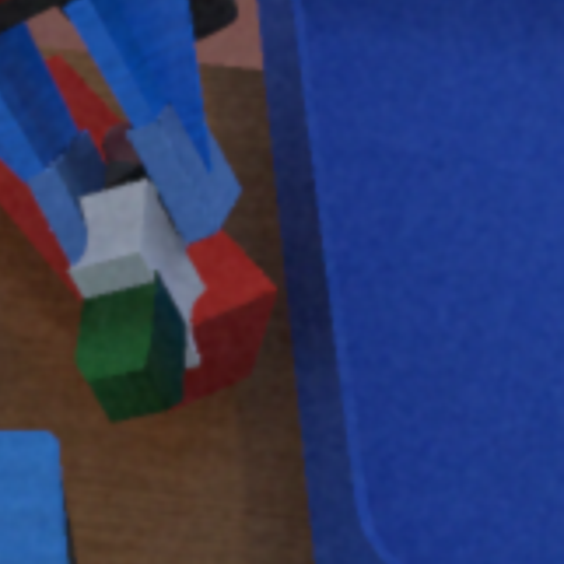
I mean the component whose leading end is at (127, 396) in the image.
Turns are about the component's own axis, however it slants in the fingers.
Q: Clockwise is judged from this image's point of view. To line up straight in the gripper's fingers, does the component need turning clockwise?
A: No

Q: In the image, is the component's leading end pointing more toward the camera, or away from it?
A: Toward

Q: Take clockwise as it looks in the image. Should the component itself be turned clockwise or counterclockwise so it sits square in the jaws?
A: Counterclockwise

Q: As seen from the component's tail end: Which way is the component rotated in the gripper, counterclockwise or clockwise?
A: Counterclockwise
